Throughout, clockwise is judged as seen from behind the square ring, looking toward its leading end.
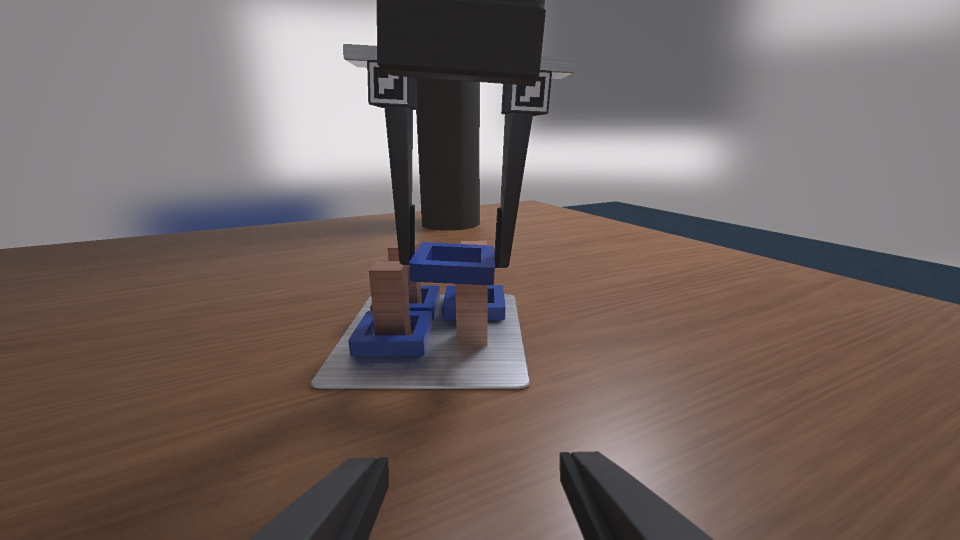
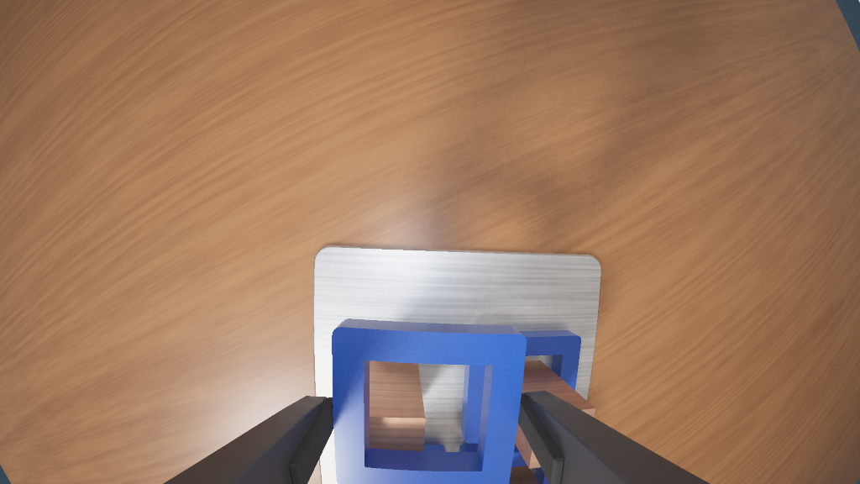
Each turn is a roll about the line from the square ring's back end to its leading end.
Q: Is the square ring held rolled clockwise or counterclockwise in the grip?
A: clockwise
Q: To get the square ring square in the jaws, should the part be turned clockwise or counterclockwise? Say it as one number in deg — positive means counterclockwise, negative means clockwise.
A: +4
